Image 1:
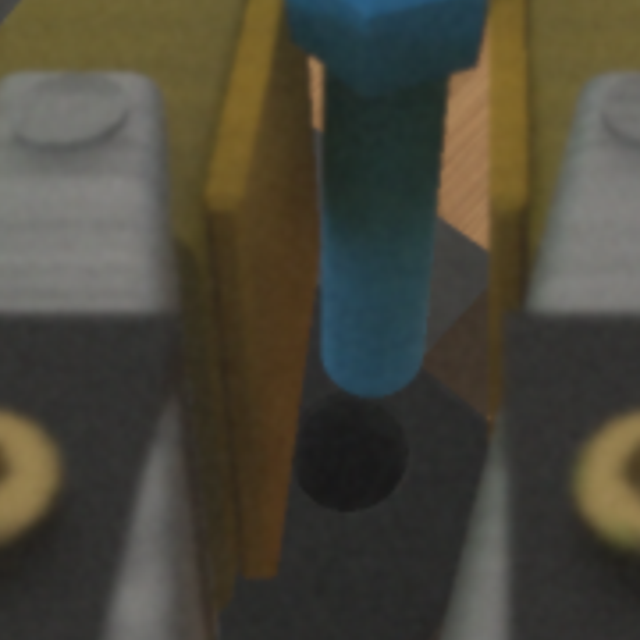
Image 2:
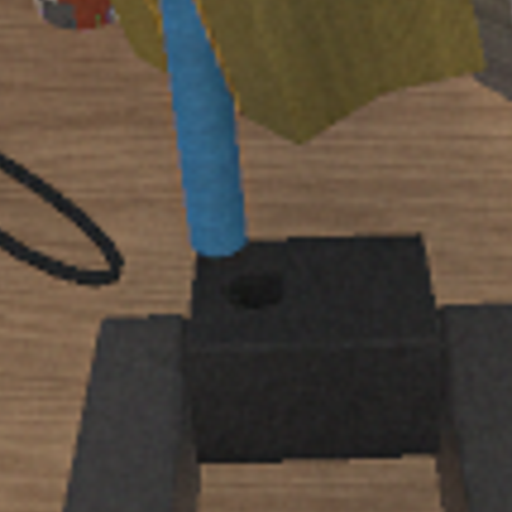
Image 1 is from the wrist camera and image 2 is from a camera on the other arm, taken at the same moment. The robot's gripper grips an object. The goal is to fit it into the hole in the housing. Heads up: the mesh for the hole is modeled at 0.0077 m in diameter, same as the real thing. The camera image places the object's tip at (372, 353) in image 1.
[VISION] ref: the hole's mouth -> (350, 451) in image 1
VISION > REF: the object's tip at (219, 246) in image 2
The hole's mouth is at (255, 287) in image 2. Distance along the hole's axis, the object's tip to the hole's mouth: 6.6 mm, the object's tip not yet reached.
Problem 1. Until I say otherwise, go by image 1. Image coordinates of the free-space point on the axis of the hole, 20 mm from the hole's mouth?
(336, 304)
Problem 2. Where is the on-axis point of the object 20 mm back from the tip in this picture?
(380, 187)
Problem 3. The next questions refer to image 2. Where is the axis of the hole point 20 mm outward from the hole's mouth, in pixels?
(246, 135)
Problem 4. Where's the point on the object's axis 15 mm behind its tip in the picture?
(205, 126)
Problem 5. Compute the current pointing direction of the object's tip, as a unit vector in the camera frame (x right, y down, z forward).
[0.06, 0.90, 0.44]
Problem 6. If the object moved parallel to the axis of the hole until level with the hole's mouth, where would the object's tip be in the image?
(223, 293)
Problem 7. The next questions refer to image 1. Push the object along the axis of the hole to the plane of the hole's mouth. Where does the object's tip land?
(375, 399)
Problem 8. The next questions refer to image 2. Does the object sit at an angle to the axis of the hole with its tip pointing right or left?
Right
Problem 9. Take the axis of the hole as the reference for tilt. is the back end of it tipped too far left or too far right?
left
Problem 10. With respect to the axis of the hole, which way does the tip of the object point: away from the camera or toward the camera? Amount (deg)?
Toward, 2°
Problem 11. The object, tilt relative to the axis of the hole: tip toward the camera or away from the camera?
Toward
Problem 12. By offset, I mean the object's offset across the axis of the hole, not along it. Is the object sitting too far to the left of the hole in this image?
Yes
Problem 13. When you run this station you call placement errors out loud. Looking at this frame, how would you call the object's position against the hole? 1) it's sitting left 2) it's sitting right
1
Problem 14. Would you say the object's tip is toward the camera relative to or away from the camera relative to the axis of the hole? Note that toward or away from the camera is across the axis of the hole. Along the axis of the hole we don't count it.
Toward
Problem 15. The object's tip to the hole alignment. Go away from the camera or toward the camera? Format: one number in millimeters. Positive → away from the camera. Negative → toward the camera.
+0.9
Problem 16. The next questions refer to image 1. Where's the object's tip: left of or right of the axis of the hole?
Right
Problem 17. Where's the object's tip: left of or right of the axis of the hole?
Right
